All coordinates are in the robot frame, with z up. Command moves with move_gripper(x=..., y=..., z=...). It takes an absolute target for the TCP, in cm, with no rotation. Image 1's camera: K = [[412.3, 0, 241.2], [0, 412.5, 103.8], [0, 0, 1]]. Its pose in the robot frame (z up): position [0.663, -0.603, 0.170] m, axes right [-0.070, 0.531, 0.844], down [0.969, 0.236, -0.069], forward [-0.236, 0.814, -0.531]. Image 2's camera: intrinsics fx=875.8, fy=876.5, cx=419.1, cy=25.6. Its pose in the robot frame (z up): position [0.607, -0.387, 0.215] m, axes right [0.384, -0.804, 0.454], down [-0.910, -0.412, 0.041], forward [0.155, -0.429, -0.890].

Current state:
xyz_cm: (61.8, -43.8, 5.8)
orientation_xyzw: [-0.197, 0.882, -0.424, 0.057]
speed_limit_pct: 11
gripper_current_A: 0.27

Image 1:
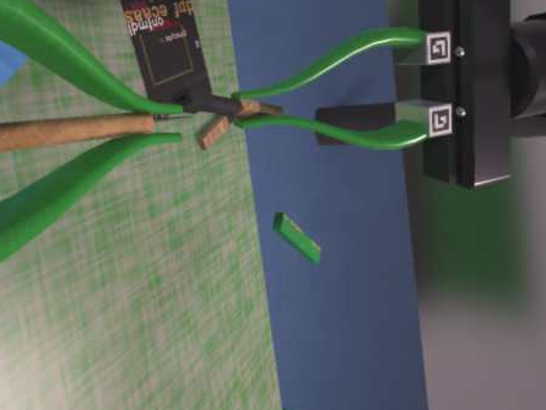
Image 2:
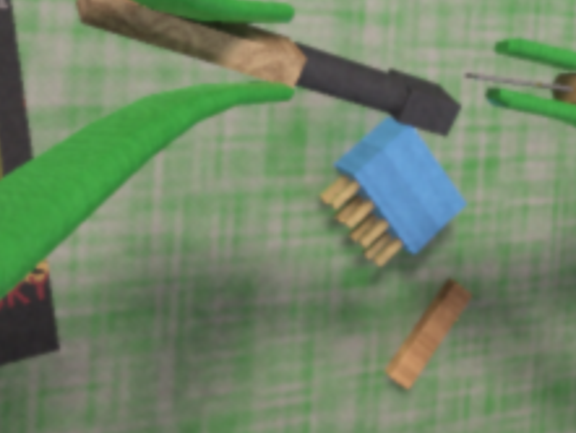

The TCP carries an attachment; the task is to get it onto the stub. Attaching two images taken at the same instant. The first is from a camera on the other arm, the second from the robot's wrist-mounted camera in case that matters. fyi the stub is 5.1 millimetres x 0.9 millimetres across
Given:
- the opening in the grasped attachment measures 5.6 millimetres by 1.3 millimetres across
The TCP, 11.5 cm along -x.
move_gripper(x=50.3, y=-43.8, z=5.8)
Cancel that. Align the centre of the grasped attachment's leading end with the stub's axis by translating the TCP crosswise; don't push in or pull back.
move_gripper(x=62.6, y=-43.6, z=6.3)
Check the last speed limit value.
11%
